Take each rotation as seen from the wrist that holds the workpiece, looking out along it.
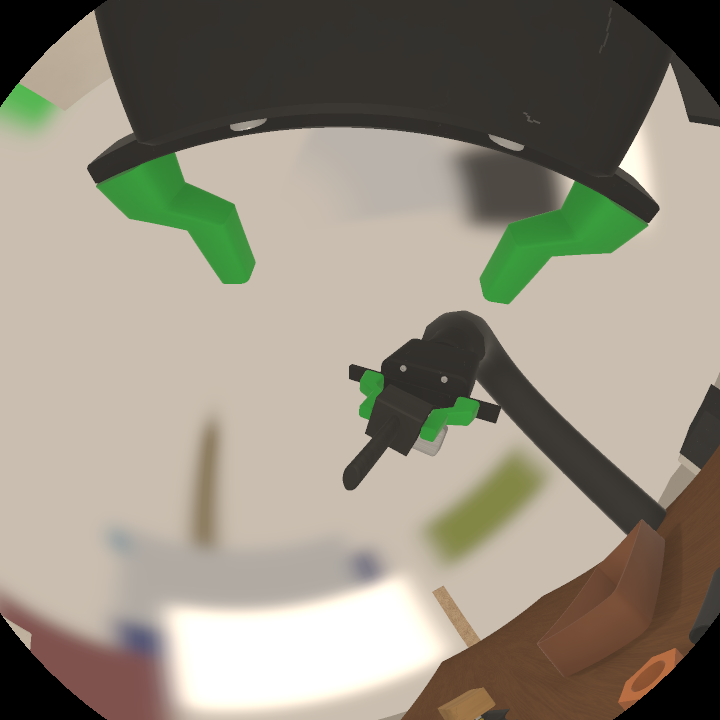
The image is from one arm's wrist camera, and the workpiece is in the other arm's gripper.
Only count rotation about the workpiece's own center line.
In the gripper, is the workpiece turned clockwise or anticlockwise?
anticlockwise
